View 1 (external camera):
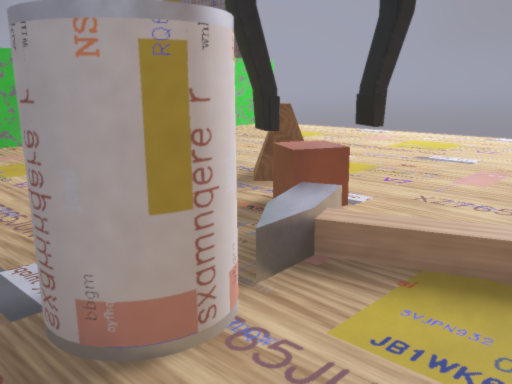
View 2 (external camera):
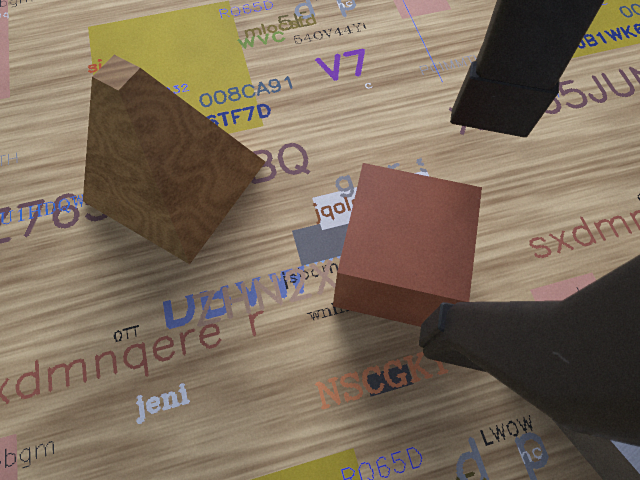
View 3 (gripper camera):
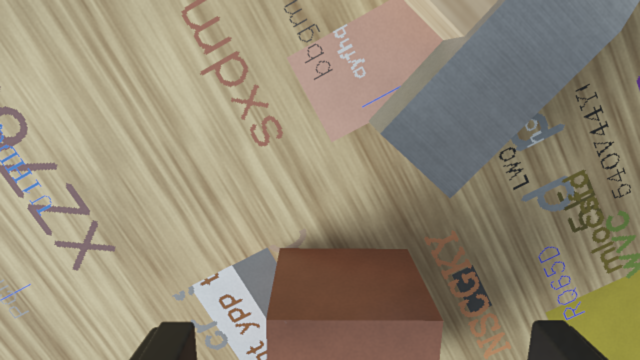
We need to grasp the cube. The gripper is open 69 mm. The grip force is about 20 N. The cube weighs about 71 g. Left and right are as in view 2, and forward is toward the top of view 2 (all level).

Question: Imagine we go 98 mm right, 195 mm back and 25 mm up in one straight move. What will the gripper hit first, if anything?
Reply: The can
